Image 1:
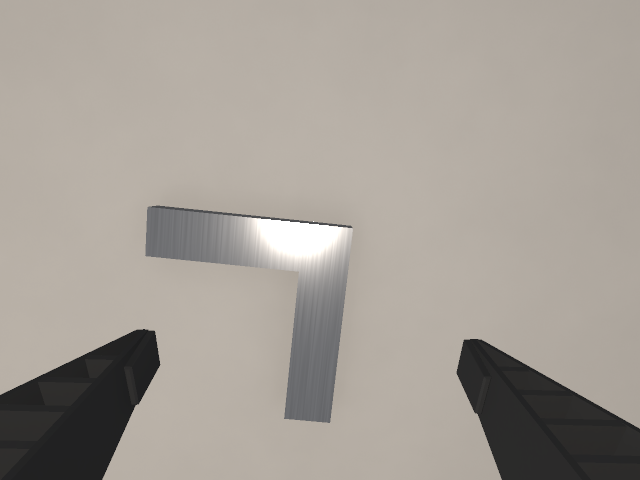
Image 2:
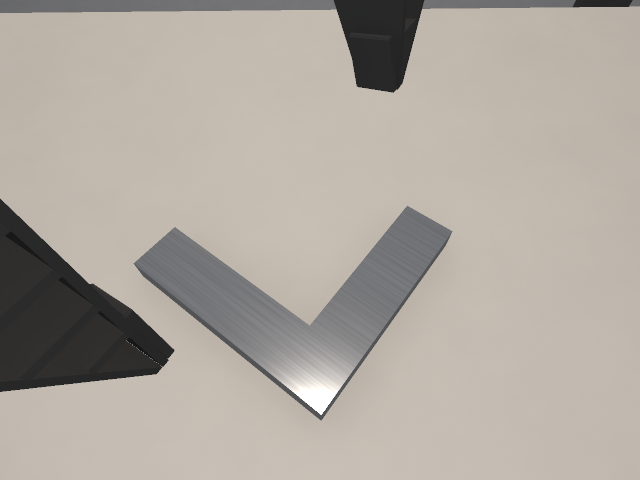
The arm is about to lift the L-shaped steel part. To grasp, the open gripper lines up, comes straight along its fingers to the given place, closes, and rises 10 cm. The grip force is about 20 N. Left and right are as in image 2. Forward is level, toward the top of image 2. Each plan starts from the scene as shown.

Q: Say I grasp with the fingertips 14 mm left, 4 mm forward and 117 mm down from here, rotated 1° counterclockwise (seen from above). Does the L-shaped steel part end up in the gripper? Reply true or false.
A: true

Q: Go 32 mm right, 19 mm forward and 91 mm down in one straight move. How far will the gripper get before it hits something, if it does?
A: All the way

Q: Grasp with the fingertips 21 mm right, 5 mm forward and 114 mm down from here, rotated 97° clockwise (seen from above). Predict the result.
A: It's held firmly, and lifts cleanly.

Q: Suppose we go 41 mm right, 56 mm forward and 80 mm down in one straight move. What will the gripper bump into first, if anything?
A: Nothing

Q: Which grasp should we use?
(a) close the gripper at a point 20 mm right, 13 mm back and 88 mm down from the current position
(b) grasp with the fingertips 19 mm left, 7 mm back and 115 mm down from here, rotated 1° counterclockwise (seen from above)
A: (b)

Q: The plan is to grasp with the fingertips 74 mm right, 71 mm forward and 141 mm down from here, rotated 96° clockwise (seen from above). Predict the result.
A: A finger hits the table on the way in.

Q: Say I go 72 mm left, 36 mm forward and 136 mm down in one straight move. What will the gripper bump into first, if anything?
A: The table

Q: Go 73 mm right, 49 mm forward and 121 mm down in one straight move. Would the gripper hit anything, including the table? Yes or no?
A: Yes

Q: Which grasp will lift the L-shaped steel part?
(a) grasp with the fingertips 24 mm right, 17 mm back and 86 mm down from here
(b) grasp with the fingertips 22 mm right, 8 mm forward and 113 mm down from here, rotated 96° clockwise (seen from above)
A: (b)

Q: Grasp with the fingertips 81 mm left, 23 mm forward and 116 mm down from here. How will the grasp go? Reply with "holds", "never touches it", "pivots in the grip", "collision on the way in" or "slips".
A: pivots in the grip

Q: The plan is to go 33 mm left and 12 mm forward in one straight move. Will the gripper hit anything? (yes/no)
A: no

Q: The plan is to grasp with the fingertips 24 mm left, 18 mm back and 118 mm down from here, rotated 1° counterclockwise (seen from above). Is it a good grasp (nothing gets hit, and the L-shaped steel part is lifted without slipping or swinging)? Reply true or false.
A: true
